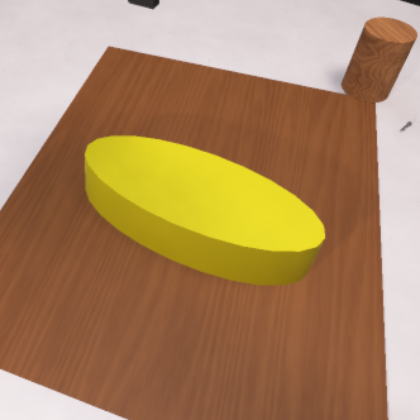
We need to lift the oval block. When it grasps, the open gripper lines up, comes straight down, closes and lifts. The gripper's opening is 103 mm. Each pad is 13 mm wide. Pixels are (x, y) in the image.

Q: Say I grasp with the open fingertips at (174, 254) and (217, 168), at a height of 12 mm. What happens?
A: It's held firmly, and lifts cleanly.
